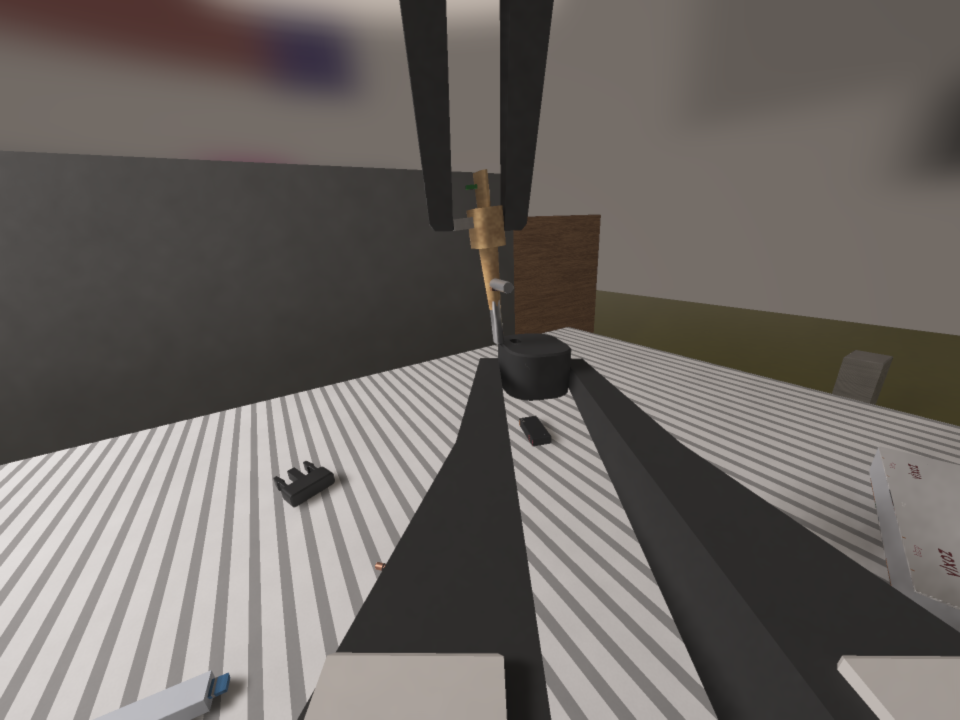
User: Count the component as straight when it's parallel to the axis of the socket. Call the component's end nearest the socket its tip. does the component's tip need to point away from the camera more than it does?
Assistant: no

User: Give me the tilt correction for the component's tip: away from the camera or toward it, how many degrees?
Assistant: Toward the camera, 3°

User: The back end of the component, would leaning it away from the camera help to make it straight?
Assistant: Yes

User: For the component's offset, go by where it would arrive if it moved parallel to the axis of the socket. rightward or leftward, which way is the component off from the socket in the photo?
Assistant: leftward

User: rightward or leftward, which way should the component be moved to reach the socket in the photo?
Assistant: rightward

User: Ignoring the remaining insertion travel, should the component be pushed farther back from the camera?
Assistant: Yes.

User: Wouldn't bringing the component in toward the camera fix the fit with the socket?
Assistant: No

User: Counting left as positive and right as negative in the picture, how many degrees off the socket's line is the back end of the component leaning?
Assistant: 6°

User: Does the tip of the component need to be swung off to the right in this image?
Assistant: No.
